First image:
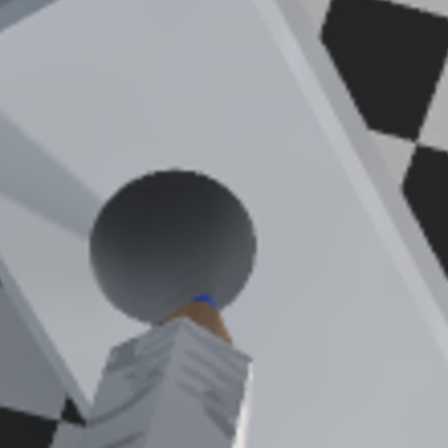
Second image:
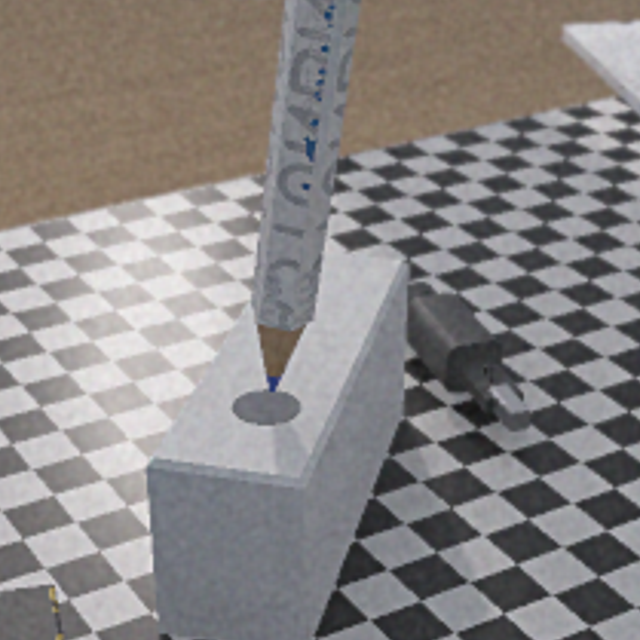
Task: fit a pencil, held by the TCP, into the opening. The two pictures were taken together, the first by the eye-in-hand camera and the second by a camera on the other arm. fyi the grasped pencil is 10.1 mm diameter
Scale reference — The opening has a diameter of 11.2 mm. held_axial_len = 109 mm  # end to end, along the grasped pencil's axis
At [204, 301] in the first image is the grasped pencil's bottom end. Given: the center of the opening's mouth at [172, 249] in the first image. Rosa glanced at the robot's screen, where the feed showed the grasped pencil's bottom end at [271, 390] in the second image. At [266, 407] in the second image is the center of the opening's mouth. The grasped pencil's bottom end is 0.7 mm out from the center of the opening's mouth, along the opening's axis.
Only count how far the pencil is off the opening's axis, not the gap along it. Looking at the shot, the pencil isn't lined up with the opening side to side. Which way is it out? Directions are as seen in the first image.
Right
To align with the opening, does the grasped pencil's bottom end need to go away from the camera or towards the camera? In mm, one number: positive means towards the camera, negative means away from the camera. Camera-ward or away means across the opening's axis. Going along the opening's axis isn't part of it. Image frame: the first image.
4
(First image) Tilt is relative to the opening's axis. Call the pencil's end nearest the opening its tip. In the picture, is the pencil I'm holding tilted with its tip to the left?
No
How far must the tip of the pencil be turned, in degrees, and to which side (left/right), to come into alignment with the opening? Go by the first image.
10 degrees, left
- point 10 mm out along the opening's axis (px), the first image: [181, 305]
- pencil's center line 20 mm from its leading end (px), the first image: [170, 423]
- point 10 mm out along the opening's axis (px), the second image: [265, 351]
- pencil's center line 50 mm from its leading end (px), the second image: [309, 104]
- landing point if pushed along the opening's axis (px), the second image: [271, 394]
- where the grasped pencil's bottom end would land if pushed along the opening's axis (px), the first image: [204, 296]
